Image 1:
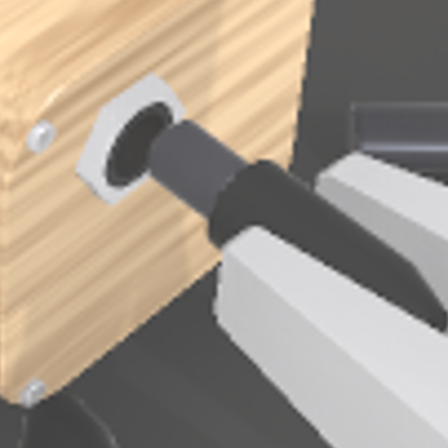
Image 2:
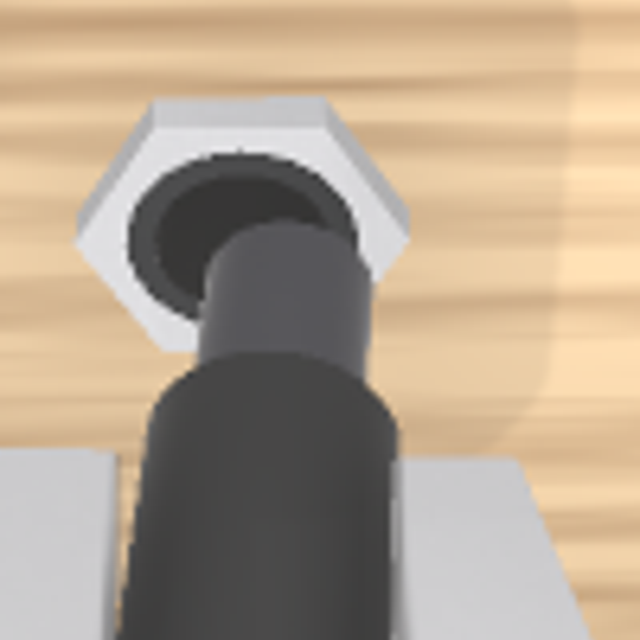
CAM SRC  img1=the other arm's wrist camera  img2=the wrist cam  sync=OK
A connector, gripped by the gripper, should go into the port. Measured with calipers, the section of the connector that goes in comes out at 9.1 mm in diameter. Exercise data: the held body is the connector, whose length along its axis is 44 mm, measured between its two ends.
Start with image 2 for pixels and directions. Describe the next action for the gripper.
Swing the connector's rear end 4° right, pivoting on its tip. Shift the connector 3 mm left. Then guide it straight in.
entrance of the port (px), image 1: (138, 145)
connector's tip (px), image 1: (165, 144)
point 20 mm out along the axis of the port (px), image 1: (257, 225)
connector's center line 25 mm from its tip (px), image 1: (307, 251)
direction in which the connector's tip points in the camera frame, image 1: [-0.70, -0.52, 0.49]
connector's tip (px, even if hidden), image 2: (291, 270)
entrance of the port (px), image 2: (242, 242)
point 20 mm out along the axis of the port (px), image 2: (237, 499)
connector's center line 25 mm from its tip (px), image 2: (257, 604)
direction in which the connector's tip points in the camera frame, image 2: [0.04, -0.57, 0.82]
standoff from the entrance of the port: 2 mm
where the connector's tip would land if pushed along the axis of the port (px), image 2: (291, 243)
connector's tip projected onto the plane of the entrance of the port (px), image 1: (152, 135)
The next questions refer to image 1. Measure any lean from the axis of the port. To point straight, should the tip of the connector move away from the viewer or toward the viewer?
toward
